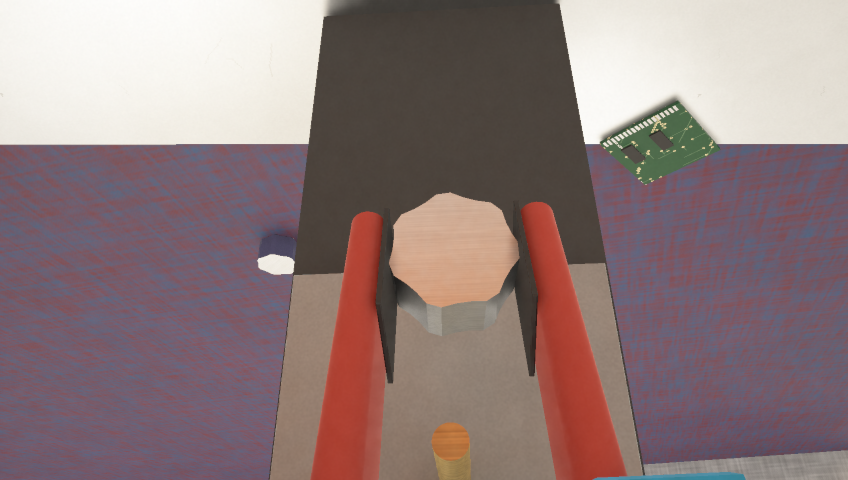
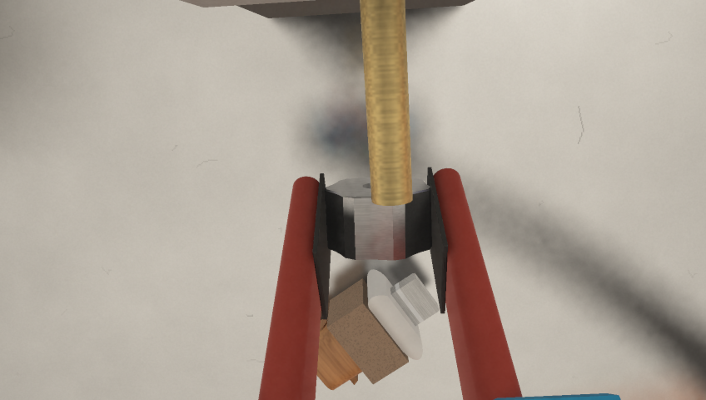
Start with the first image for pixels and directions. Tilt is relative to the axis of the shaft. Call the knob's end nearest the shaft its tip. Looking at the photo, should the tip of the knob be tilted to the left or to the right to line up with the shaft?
To the right.
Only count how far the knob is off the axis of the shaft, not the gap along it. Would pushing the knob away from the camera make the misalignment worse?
Yes
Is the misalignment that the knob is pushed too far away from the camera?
Yes
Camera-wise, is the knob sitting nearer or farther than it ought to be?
farther
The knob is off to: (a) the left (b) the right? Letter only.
b
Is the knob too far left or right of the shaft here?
right
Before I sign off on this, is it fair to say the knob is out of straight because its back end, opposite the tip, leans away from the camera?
No
